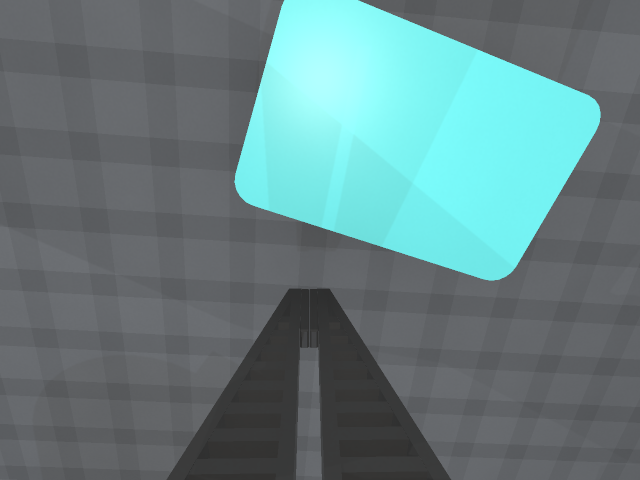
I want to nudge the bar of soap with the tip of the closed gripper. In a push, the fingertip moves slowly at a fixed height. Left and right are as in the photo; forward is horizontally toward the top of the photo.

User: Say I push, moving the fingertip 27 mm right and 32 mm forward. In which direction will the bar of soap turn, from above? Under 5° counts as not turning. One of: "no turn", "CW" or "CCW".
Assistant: CCW
